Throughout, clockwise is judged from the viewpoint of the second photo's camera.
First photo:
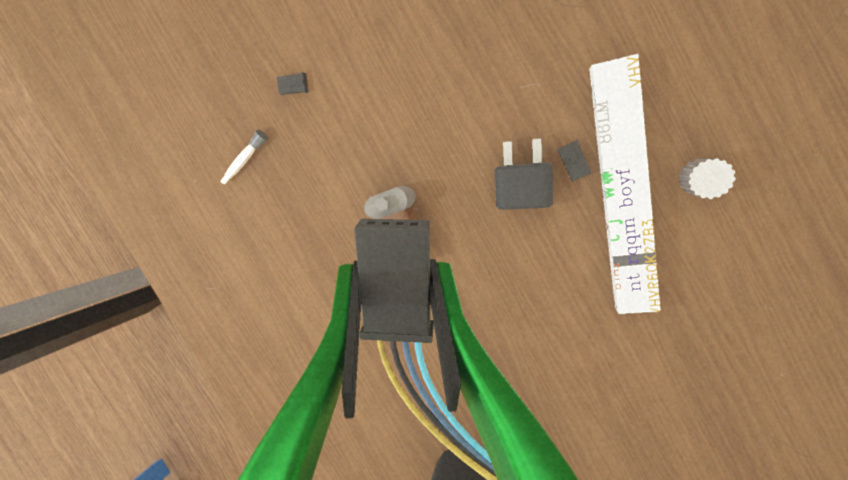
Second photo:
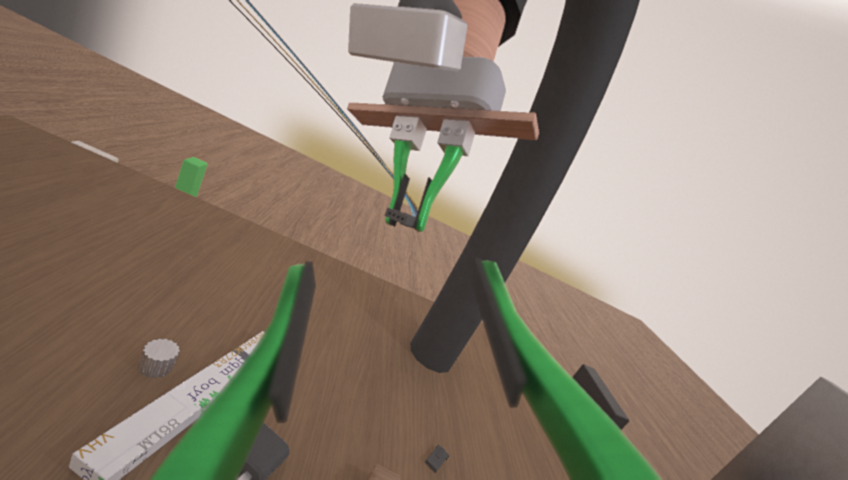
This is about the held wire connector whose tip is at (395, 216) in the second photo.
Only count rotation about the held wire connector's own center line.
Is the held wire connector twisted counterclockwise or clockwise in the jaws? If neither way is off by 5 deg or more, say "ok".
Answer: Clockwise

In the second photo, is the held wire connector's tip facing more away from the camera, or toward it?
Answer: Toward
